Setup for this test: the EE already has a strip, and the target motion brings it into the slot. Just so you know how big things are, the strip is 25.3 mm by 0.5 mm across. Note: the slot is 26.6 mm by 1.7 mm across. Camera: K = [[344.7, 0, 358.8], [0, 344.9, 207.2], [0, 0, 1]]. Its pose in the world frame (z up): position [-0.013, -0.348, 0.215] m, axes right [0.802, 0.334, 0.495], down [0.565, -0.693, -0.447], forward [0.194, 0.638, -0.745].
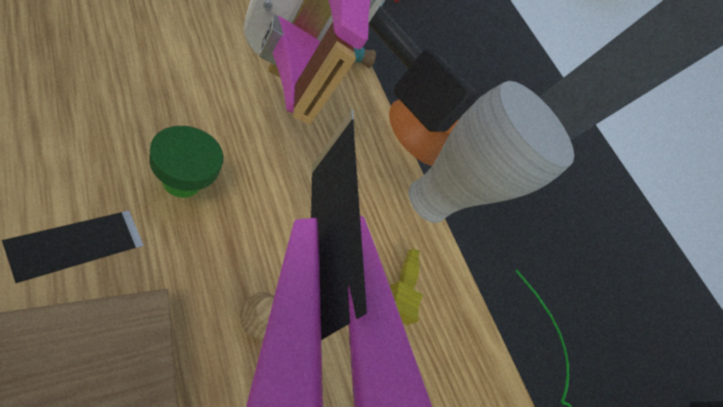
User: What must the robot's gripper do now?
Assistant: Tilt the strip's rear end 3 degrees towards the camera, pivoting on its tip. Twist it 3 degrees clockwise, as seen from its rear end. Move the strip 2 mm left and 3 mm away from the camera. Then slide it straight in.
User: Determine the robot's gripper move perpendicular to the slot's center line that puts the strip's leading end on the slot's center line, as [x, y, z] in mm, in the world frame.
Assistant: [-0.3, -0.7, -3.1]
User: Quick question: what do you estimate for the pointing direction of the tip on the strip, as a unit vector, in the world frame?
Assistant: [-0.39, 0.92, -0.11]
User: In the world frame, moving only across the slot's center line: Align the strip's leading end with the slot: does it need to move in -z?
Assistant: Yes
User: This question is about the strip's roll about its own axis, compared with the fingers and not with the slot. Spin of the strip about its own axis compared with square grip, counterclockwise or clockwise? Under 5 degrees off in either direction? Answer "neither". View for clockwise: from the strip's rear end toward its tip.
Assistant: Clockwise
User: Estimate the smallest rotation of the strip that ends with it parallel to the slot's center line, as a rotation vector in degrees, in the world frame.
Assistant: [-3, -1, 0]
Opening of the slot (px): (322, 90)
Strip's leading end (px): (330, 139)
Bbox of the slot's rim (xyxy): [303, 59, 344, 116]
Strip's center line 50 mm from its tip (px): (332, 295)
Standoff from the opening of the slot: 31 mm
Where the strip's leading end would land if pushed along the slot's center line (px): (327, 83)
